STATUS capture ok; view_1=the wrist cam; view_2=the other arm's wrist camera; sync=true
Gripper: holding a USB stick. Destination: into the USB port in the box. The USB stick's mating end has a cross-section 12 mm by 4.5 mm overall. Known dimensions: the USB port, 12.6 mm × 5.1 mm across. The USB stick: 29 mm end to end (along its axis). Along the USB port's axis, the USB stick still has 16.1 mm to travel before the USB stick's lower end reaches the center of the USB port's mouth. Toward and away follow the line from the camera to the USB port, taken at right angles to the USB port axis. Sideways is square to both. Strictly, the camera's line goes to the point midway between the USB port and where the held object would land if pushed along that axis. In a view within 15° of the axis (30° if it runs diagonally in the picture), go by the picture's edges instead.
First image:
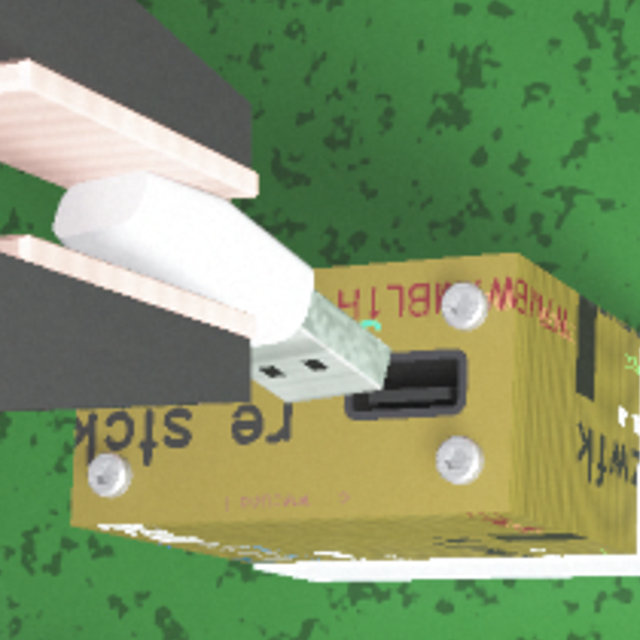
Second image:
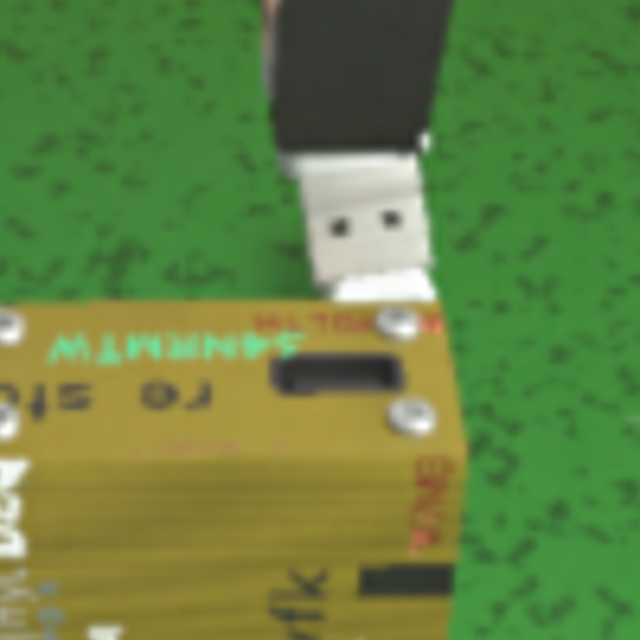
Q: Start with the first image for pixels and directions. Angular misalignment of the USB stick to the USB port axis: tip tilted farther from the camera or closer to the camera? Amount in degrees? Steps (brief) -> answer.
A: Tip at (340, 377)
20 mm back along its center line: (183, 263)
If it were straight, that would be at (206, 321)
The difference has a component of 52.0 px farther from the camera
At about 9.75 px/mm, that's 52.0 / 9.75 = 5.3 mm
Its tail end leans asin(5.3 / 20) = 15° that way, so its tip points closer to the camera
Answer: 15° closer

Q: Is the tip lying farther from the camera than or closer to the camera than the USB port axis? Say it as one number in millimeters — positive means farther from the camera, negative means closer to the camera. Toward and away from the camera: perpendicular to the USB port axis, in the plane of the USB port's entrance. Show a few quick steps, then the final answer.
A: The first image: tip at (340, 377), USB port at (405, 385)
The second image: tip at (372, 268), USB port at (337, 374)
Let g be the gap along the axis, d the offset away from the first image's camera, and s the offset downward in the first image
s ≈ 1.8 mm
In the first image it looks 5.8 mm out along the axis: 0.55 g + 0.83 d - 0.01 s = 5.8
In the second image it looks 10.9 mm out along the axis: 0.79 g + 0.18 d - 0.59 s = 10.9
Solving: g = 16.0 mm, d = -3.6 mm
Answer: -3.6

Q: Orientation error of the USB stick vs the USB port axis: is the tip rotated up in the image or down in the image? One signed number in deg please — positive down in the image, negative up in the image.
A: 11

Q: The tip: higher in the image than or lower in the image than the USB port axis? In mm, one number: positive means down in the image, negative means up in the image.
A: 1.8
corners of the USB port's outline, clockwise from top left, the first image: (353, 364), (459, 357), (457, 406), (351, 411)
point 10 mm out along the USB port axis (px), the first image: (352, 361)
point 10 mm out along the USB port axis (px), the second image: (341, 299)
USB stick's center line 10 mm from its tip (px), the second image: (357, 176)
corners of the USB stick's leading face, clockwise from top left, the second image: (313, 270), (428, 252), (432, 267), (316, 285)
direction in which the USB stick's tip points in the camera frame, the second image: [0.21, 0.89, 0.40]
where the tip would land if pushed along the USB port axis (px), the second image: (364, 392)
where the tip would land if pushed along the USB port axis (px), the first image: (426, 413)

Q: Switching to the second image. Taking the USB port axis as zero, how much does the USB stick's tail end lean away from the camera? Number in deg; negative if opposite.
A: 15
